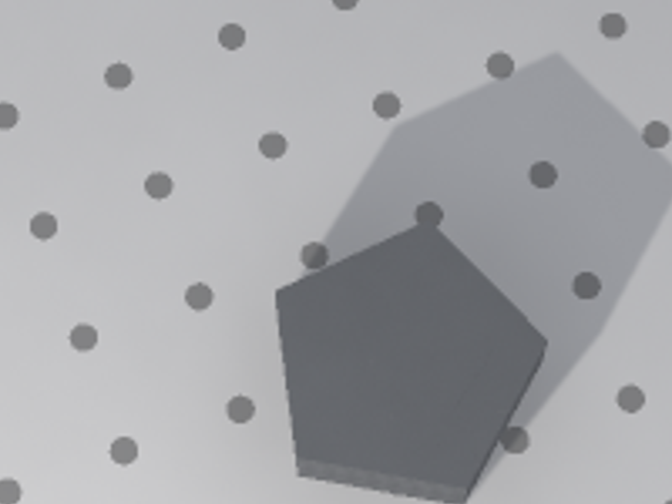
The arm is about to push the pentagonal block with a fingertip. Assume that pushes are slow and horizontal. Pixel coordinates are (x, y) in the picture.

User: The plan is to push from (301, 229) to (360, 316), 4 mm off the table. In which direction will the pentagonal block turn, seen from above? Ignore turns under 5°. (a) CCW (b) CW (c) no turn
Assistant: c
